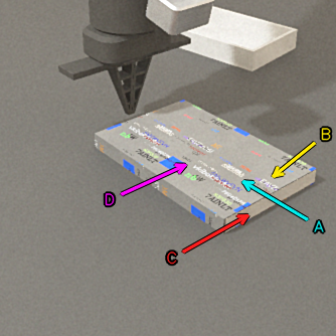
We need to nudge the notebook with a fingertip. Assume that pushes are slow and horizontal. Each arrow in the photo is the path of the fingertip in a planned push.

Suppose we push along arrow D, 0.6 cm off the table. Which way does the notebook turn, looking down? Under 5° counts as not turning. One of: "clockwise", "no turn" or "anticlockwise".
no turn

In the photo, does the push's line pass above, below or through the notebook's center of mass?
Through it

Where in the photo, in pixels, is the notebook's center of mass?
(200, 157)

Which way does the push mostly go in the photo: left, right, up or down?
right

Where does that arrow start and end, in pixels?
From (122, 194) to (184, 165)
